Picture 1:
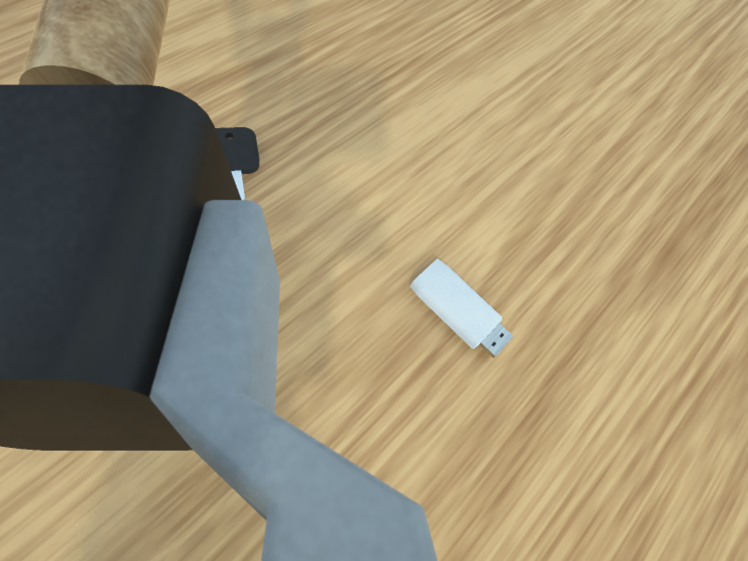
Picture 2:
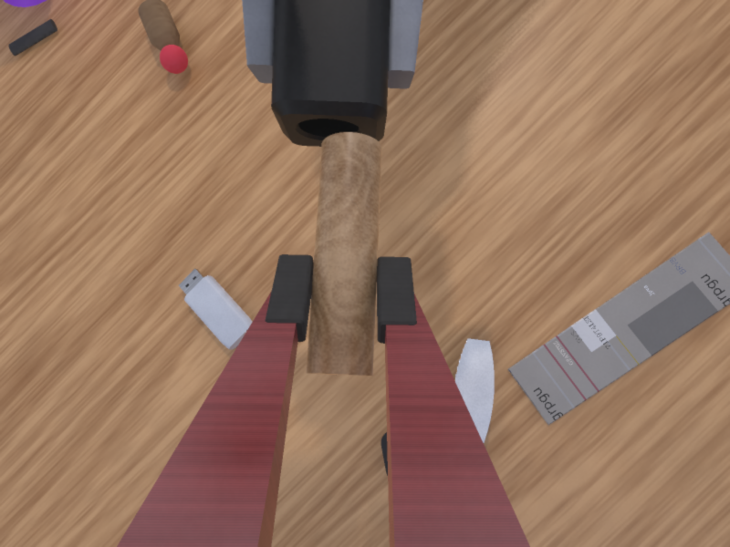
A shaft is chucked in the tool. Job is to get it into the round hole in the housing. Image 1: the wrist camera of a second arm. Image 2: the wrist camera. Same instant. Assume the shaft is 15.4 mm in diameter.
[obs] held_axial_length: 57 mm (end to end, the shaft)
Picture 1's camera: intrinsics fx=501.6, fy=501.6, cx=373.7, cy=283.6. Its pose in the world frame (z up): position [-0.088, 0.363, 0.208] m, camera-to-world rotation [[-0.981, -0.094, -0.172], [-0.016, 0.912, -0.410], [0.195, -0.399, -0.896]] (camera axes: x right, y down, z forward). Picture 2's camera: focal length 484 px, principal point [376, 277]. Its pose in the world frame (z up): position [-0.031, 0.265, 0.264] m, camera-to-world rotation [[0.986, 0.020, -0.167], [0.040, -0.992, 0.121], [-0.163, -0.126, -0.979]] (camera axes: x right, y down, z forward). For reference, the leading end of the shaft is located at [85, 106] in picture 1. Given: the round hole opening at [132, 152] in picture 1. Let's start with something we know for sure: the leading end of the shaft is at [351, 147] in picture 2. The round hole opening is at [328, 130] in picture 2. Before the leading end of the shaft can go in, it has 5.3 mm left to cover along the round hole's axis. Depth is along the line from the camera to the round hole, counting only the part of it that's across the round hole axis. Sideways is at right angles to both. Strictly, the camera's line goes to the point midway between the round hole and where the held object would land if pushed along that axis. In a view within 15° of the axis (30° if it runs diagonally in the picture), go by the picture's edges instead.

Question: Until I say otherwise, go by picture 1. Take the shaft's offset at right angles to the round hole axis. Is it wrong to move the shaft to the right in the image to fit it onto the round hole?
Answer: No
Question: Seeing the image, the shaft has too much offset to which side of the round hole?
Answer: The left
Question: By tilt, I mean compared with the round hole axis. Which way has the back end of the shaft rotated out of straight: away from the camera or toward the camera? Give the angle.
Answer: Toward the camera, 9°
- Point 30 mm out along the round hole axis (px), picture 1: [174, 18]
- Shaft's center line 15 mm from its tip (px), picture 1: [106, 21]
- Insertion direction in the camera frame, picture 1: [0.00, 0.88, -0.48]
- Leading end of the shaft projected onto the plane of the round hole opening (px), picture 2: [352, 127]
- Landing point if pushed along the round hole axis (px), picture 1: [74, 134]
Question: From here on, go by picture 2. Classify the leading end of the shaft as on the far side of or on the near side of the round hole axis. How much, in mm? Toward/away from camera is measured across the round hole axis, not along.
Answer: Near side, 3.8 mm
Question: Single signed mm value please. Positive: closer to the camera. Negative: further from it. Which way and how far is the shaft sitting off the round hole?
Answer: 3.8
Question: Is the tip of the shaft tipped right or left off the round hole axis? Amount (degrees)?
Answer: Right, 2°
